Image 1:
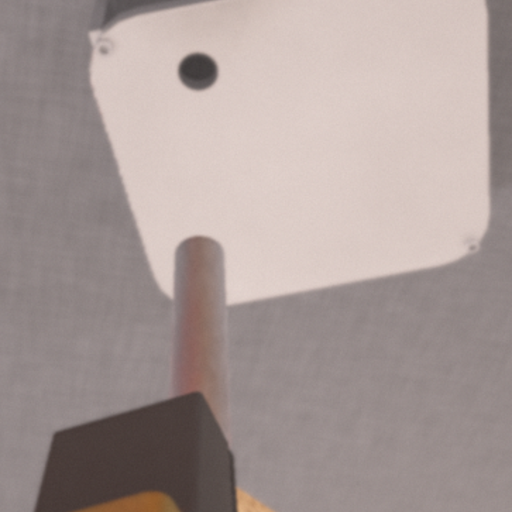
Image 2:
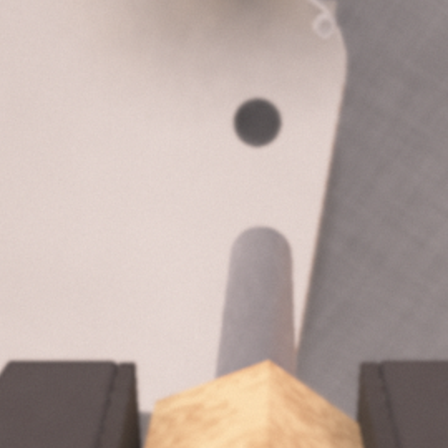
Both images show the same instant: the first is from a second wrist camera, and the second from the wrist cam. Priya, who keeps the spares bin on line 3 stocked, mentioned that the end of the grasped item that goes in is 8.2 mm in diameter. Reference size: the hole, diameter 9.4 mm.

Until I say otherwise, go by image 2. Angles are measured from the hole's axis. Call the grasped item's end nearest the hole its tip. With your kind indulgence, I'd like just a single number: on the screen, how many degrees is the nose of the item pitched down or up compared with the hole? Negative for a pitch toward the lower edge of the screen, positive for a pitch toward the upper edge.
-2°
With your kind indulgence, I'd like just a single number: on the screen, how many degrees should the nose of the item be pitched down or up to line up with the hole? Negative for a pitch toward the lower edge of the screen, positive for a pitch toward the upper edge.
+2°
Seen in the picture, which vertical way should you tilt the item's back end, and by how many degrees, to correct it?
Down, 2°
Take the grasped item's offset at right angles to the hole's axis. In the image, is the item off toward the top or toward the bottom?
Top
